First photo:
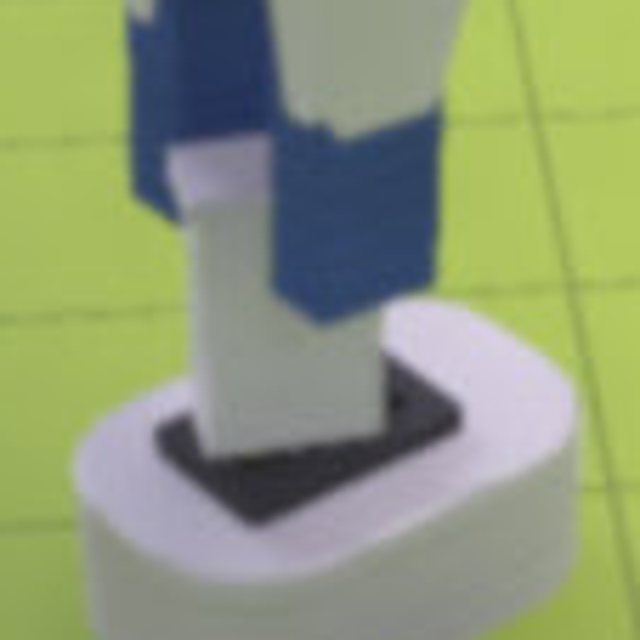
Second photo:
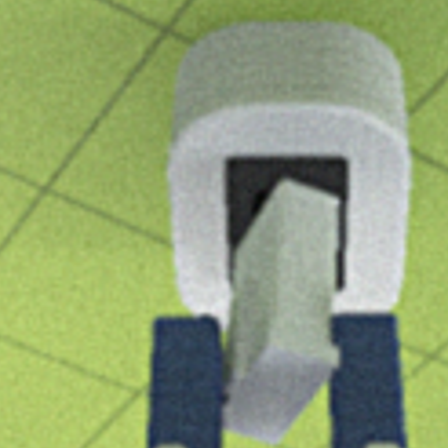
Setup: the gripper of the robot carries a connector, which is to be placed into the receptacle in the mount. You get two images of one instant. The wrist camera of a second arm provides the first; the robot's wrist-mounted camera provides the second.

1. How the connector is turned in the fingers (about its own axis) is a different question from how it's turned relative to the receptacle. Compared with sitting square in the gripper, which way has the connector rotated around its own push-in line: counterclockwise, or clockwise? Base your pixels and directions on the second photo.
It has rotated clockwise, by 24 degrees.

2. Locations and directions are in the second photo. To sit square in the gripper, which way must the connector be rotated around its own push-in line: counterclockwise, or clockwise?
It must be rotated counterclockwise, by 24 degrees.

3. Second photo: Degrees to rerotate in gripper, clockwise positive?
-24°

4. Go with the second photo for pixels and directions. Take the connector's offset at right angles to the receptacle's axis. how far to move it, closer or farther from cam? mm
farther, 2.0 mm

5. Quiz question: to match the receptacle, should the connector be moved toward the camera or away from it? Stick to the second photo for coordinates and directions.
Away from it

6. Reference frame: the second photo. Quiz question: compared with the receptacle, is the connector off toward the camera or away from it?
Toward it

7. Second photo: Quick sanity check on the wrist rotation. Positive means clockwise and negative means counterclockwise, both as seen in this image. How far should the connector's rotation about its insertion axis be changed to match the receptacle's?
-24°

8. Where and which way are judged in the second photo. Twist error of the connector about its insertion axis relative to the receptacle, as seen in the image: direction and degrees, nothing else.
clockwise 24°

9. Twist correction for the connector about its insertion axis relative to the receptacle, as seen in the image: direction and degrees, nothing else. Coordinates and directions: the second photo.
counterclockwise 24°

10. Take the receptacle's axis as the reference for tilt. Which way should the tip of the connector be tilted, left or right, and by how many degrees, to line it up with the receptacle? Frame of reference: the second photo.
Left, 3 degrees
